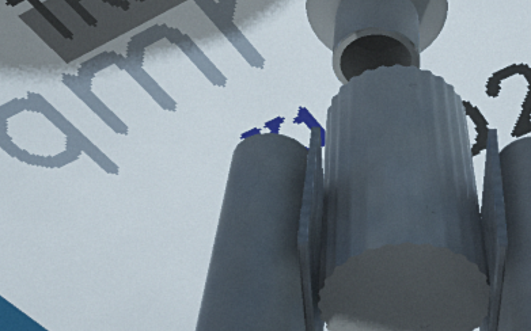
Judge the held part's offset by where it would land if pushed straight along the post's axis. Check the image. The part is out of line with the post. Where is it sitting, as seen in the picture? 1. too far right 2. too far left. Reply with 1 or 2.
1
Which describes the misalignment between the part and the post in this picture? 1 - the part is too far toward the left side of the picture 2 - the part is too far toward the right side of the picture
2
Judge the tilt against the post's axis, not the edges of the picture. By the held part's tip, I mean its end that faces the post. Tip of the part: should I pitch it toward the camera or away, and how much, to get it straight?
Toward, 1.9°
